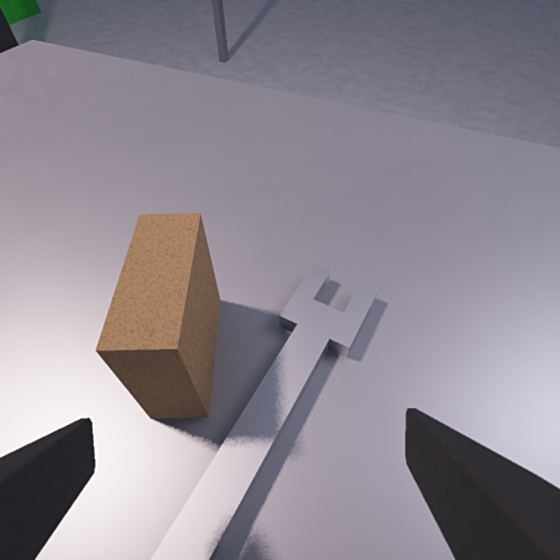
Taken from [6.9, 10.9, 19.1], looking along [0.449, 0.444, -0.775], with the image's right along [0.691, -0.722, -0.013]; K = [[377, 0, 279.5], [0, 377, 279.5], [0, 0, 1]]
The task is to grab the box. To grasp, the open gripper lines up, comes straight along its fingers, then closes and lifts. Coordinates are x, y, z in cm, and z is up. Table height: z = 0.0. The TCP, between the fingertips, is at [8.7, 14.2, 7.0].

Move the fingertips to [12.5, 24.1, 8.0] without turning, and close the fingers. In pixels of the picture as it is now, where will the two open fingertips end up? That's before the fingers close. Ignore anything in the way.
[50, 211] and [263, 205]

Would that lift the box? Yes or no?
No
